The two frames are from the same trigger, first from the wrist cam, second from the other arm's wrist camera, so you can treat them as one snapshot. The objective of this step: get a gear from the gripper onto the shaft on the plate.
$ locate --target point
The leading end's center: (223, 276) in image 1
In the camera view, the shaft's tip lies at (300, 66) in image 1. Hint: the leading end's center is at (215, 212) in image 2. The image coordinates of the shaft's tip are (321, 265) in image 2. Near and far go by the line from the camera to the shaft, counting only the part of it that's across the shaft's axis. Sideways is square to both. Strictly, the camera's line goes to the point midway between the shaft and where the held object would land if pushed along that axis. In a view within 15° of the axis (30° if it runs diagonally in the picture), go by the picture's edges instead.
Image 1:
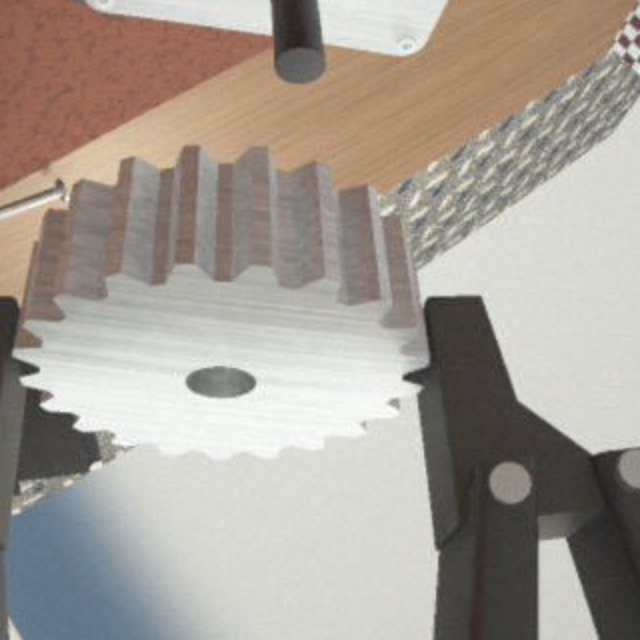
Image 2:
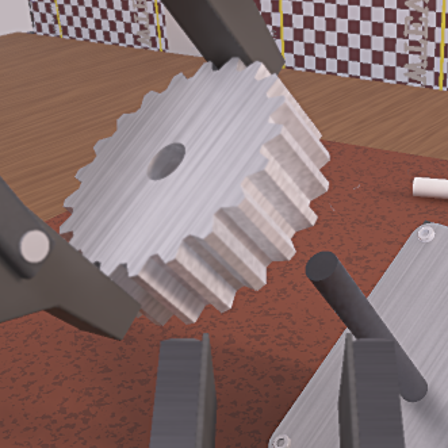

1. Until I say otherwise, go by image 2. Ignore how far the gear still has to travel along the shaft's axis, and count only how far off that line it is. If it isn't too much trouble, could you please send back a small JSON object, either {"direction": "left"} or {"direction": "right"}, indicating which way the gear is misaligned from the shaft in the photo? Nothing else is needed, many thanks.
{"direction": "left"}
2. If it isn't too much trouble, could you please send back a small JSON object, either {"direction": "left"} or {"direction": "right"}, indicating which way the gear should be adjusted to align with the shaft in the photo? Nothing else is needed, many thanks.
{"direction": "right"}
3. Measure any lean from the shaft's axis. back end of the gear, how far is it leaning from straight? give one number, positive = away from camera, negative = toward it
+4°
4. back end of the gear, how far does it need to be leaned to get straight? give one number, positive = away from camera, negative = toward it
-4°
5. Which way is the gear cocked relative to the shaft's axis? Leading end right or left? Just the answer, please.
right
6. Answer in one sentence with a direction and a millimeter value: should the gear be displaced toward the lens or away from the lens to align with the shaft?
It should be displaced 6.7 mm away from the lens.
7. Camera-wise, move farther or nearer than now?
Farther
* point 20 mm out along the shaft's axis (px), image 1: (308, 168)
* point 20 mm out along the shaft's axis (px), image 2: (282, 213)
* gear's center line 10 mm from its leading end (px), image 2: (184, 180)
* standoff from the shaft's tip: 37.1 mm
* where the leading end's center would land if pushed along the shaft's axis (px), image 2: (299, 311)
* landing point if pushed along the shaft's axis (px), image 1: (222, 68)
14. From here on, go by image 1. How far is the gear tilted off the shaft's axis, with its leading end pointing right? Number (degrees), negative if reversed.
1
